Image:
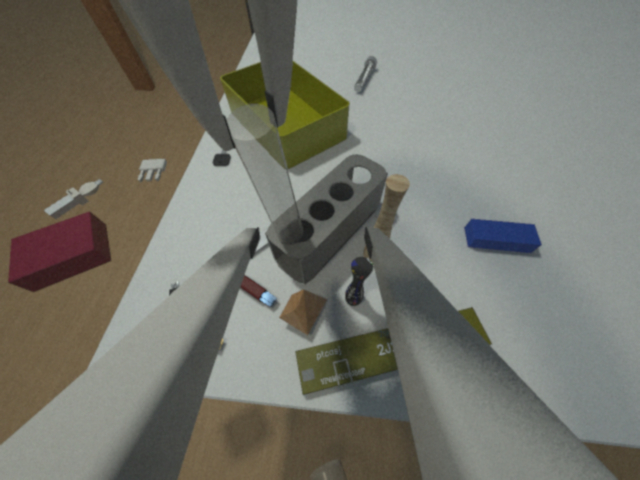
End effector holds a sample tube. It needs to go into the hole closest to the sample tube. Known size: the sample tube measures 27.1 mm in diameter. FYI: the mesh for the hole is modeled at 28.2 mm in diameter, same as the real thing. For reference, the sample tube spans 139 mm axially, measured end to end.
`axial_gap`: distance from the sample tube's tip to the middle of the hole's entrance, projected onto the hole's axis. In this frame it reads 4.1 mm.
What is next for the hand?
Tilt the sample tube's upper end 4° right and 7° to the far side, pivoting on its tip. Shift the sample tube 10.8 mm right and 2.9 mm to the far side. Then slide it straight in.

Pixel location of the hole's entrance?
(300, 230)

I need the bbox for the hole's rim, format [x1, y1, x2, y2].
[287, 219, 313, 241]

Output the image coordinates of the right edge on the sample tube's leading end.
(301, 229)

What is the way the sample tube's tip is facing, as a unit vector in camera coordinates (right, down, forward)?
[0.05, 0.41, 0.91]

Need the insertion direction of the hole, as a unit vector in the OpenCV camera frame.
[0.01, 0.52, 0.86]
